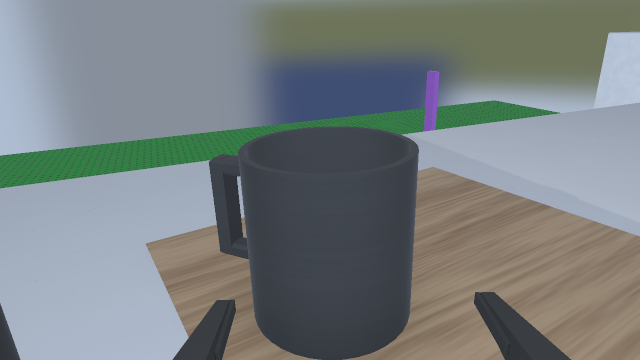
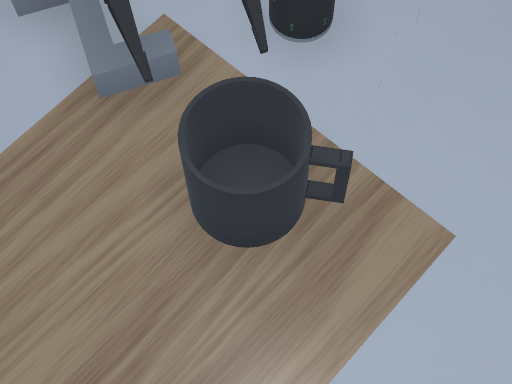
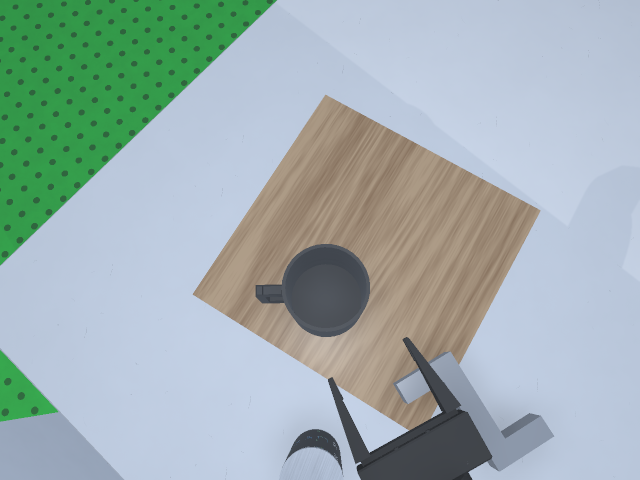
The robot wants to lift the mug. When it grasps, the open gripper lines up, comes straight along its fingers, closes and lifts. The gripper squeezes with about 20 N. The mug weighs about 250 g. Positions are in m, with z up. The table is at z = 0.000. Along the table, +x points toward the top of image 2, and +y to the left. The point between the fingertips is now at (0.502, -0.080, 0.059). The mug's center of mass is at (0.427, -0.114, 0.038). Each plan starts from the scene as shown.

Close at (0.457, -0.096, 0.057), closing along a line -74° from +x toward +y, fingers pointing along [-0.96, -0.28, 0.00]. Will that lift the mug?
No.

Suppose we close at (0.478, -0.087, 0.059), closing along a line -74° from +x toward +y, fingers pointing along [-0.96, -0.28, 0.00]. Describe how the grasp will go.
The fingers miss it, and close on air.

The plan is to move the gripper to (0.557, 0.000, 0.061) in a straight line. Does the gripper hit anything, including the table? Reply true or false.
false

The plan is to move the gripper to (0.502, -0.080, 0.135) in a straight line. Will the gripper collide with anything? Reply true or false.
false

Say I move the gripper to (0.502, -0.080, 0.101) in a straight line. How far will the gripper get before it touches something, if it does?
All the way
